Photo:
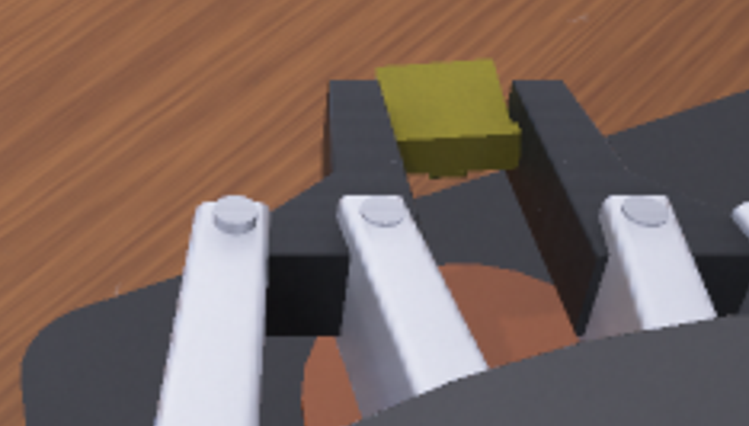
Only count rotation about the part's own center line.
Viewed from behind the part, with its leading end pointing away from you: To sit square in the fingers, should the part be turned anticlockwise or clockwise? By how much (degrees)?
clockwise, 8°
